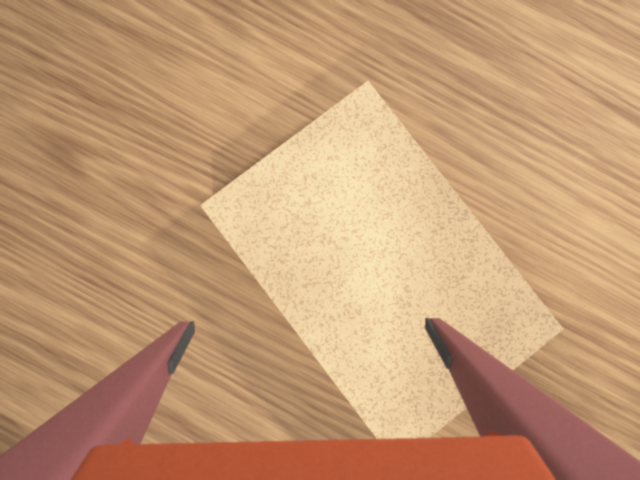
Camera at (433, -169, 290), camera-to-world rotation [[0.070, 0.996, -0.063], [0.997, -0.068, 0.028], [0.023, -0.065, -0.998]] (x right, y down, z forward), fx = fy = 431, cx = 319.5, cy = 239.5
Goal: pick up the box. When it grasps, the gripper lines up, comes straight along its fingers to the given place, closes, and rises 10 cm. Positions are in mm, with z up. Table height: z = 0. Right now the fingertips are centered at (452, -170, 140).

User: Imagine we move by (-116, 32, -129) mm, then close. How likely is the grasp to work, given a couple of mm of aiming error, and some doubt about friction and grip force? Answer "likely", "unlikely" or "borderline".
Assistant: unlikely
